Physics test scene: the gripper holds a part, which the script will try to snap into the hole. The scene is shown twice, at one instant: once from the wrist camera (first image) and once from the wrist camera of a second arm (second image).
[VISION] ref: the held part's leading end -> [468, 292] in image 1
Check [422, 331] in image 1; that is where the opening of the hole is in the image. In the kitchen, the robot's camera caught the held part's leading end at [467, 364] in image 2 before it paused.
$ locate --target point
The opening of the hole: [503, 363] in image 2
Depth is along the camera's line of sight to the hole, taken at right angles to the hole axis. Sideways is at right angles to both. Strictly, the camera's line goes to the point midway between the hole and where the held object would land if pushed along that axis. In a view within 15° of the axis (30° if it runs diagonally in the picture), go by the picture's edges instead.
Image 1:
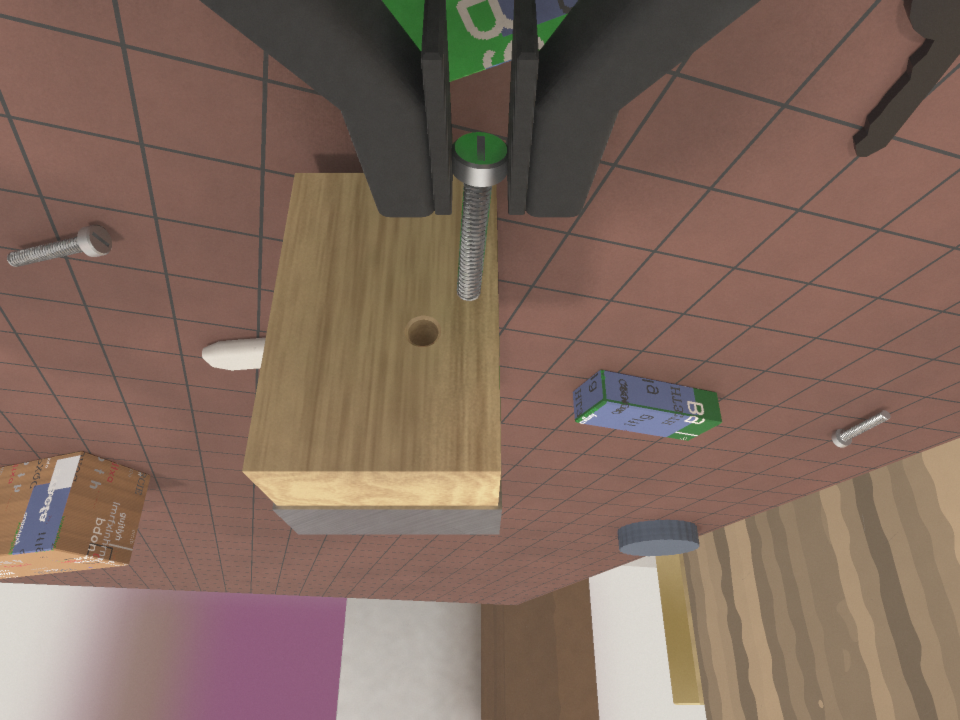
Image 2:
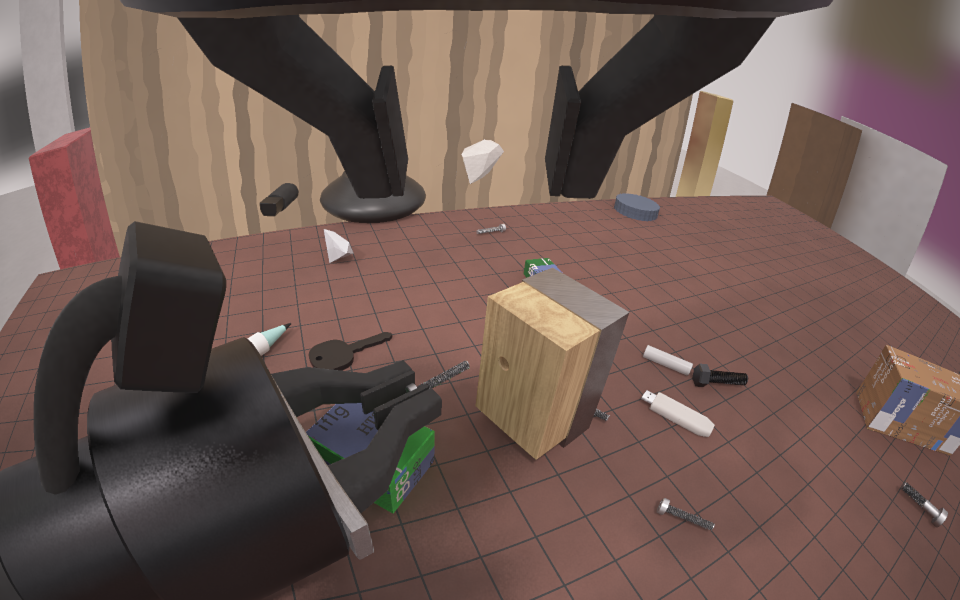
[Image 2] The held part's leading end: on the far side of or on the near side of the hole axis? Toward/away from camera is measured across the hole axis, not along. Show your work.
Image 2: tip at [467, 364], hole at [503, 363]
Image 1: tip at [468, 292], hole at [422, 331]
Let g be the gap along the axis, d the offset away from image 2's camera, and s the offset downward in image 2
s ≈ -6.8 mm
In image 2 it looks 13.2 mm out along the axis: 0.82 g + 0.57 d + 0.01 s = 13.2
In image 1 it looks 8.3 mm across the axis (right is positive): 0.74 d - 0.67 s = 8.3
Solving: g = 12.7 mm, d = 5.1 mm
Answer: far side
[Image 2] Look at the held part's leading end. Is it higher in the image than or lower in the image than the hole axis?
higher
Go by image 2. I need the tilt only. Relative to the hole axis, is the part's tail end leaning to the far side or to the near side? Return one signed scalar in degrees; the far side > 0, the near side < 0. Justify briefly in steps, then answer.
If it were straight, the part would be seen about 59° from end-on
It's seen about 68° from end-on
Its tail end leans 68 - 59 = 9° to the far side, so its tip points to the near side
Answer: +9
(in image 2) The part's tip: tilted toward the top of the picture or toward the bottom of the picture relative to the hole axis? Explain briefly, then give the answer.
Tip at [467, 364]
10 mm back along its center line: [447, 375]
If it were straight, that would be at [448, 373]
The difference has a component of 0.8 px toward the bottom of the picture
At about 2.46 px/mm, that's 0.8 / 2.46 = 0.3 mm
Its tail end leans asin(0.3 / 10) = 2° that way, so its tip points toward the top of the picture
Answer: up
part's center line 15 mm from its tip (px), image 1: [474, 223]
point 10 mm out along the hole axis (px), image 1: [418, 300]
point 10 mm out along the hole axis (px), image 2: [485, 373]
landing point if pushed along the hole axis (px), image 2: [490, 352]
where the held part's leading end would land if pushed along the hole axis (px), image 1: [469, 332]
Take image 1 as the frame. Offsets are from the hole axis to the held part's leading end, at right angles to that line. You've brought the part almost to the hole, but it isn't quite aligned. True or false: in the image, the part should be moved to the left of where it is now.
True
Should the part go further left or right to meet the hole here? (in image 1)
left
